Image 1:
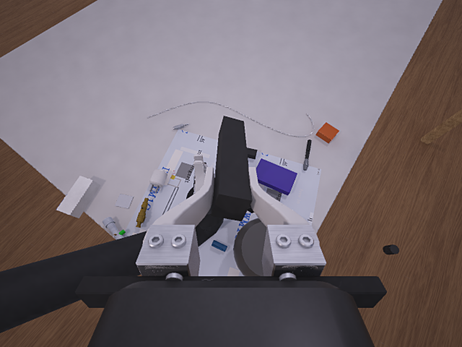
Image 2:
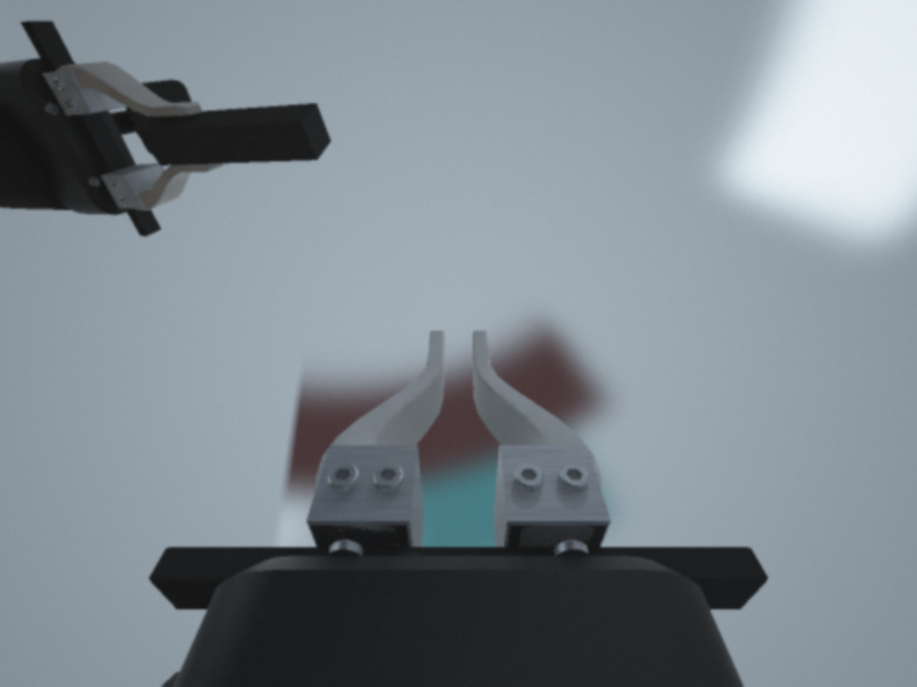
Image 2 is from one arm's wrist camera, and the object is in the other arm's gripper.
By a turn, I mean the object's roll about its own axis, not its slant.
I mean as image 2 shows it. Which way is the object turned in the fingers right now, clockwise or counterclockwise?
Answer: counterclockwise

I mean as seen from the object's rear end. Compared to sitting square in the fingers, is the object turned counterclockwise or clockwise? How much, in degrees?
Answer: clockwise, 16 degrees
